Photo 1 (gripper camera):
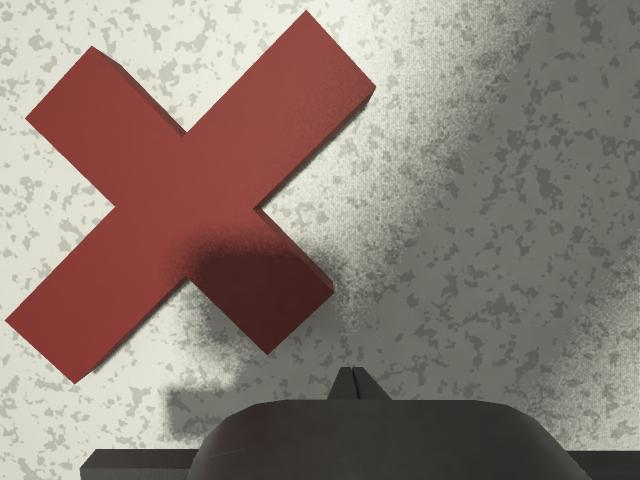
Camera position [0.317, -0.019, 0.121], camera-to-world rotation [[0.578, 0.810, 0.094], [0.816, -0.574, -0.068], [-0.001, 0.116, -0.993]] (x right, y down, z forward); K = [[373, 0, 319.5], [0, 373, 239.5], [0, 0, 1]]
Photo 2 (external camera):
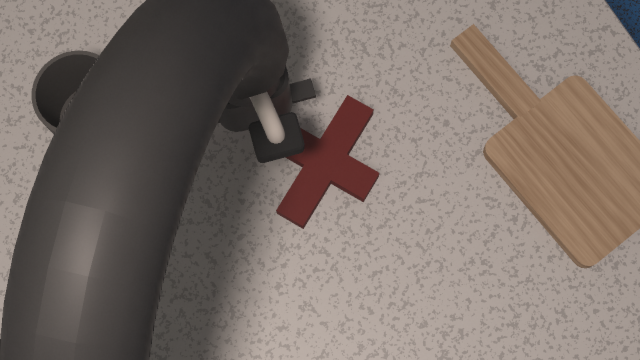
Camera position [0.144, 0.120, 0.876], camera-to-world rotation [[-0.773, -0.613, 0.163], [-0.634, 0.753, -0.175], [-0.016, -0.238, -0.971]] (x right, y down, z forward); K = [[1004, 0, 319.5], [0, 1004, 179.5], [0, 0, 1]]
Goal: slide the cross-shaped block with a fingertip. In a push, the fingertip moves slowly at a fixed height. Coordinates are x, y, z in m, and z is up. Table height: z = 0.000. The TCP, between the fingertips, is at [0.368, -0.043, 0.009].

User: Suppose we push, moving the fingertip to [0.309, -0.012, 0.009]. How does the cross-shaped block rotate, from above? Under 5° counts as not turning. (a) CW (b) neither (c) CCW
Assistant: c

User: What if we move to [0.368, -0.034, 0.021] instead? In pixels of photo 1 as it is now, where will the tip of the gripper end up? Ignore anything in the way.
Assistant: [381, 375]

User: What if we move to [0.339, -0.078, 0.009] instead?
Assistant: [207, 362]

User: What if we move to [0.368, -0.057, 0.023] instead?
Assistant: [316, 422]
